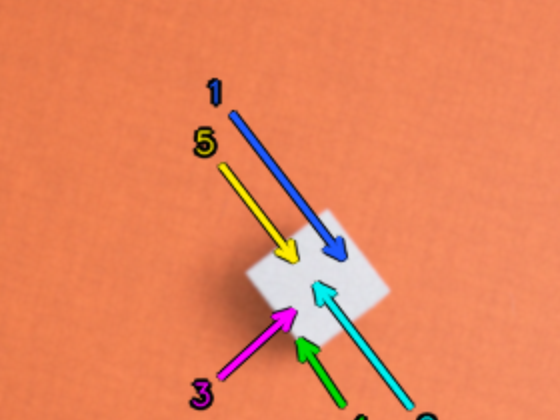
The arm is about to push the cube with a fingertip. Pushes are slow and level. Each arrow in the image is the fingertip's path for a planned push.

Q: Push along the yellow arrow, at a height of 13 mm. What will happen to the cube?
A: It slides along with almost no turn.
